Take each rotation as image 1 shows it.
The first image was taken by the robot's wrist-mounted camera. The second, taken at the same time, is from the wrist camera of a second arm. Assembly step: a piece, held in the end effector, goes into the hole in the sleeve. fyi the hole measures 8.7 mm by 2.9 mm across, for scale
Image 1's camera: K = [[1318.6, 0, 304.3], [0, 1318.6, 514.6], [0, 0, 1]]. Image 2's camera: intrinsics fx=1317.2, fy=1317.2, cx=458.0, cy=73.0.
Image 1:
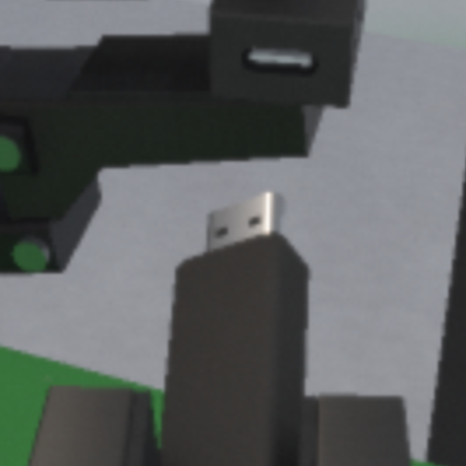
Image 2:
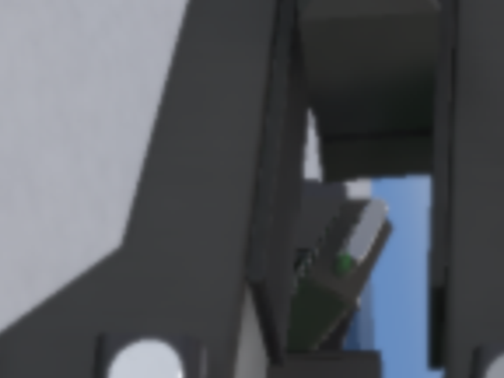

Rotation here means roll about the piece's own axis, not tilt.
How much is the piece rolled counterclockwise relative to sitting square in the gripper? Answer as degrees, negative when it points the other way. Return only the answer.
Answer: 28
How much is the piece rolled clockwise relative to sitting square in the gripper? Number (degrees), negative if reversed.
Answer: -28
